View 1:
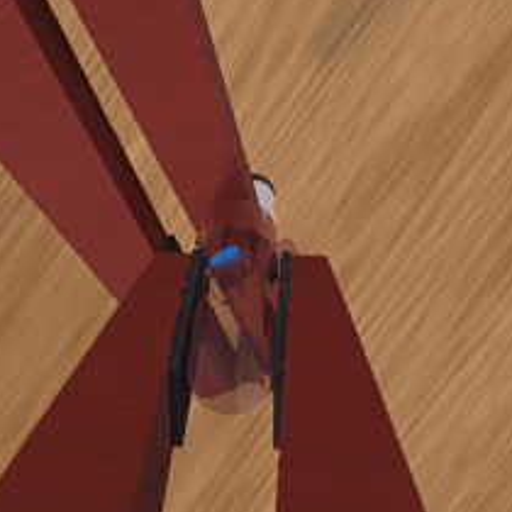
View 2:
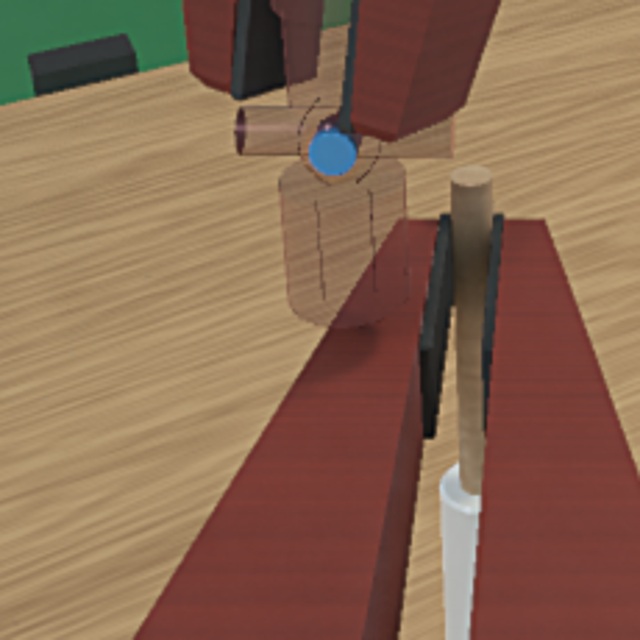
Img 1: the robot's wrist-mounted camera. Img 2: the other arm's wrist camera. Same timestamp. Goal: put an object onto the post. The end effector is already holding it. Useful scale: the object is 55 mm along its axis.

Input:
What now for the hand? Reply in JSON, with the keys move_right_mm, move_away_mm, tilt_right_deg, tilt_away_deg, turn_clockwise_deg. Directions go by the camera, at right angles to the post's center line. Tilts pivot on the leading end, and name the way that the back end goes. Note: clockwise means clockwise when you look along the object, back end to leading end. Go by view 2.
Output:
{"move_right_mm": 16.4, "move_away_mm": 28.3, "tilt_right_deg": 0, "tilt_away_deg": 0, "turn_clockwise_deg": 0}
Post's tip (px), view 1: [250, 396]
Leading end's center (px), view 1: [238, 236]
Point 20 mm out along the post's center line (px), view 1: [249, 452]
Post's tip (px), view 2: [471, 175]
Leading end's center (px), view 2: [349, 294]
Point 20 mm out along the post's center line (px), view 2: [467, 45]
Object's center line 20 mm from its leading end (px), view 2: [340, 144]
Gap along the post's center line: 0.2 mm
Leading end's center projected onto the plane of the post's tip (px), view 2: [349, 295]
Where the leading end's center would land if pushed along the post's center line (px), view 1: [238, 236]
